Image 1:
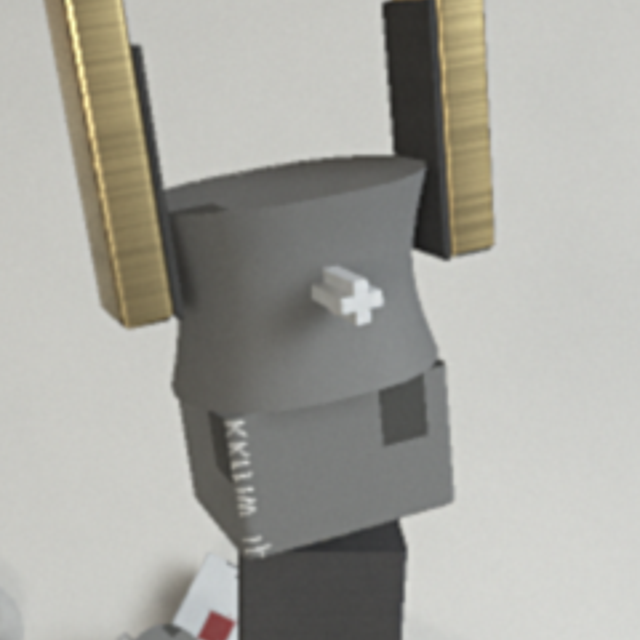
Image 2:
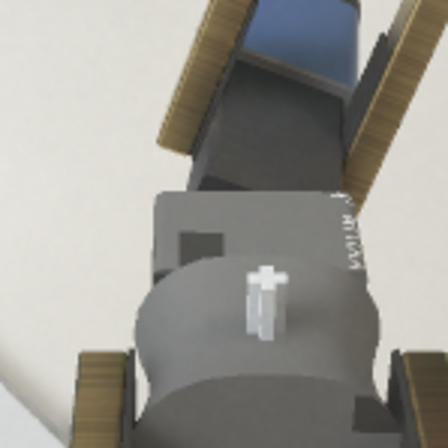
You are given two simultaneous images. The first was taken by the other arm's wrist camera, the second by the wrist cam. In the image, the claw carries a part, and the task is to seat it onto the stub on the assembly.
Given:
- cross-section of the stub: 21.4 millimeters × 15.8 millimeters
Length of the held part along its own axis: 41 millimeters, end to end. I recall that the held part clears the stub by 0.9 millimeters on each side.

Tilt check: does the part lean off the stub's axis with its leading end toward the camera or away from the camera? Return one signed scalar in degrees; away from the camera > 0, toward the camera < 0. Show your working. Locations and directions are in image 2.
Leading end at x=251, y=253
30 mm back along its center line: x=261, y=397
If it were straight, that would be at x=231, y=388
The difference has a component of 5.5 px away from the camera
At about 5.97 px/mm, that's 5.5 / 5.97 = 0.9 mm
Its back end leans asin(0.9 / 30) = 2° that way, so its leading end points toward the camera
Answer: -2
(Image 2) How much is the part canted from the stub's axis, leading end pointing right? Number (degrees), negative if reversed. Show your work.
Leading end at x=251, y=253
30 mm back along its center line: x=261, y=397
If it were straight, that would be at x=231, y=388
The difference has a component of 30.8 px right
At about 7.9 px/mm, that's 30.8 / 7.9 = 3.9 mm
Its back end leans asin(3.9 / 30) = 7° that way, so its leading end points left
Answer: -7
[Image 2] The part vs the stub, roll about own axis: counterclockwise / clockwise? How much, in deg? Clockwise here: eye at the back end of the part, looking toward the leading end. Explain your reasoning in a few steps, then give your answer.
Across its leading end, its midline runs from x=154, y=253 to x=347, y=253
Matched to the stub, that would run from x=159, y=228 to x=340, y=278
So it's rolled about 19° counterclockwise
Answer: 19 degrees counterclockwise
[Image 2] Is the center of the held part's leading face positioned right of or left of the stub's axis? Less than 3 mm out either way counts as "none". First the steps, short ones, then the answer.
Leading end at x=251, y=253, stub at x=253, y=238
Gap along the axis ≈ 3.6 mm
Pushed straight on, it lands at x=253, y=239
Its miss has a component of 0.4 px left
Scale that way ≈ 6.73 px/mm
Offset = 0.4 / 6.73 = 0.1 mm
Answer: none
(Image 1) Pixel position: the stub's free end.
x=319, y=524
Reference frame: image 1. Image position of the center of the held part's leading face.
x=319, y=499
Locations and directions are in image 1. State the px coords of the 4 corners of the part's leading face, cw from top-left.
x=191, y=495, x=381, y=445, x=460, y=503, x=245, y=563
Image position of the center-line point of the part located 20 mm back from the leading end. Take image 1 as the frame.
x=302, y=351
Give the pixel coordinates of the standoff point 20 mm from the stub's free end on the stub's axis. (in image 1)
x=323, y=378
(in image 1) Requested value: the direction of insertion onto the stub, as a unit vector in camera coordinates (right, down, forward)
[0.00, 0.92, 0.40]
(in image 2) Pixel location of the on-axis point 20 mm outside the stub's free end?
x=241, y=321
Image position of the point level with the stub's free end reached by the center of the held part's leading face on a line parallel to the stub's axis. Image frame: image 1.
x=319, y=524
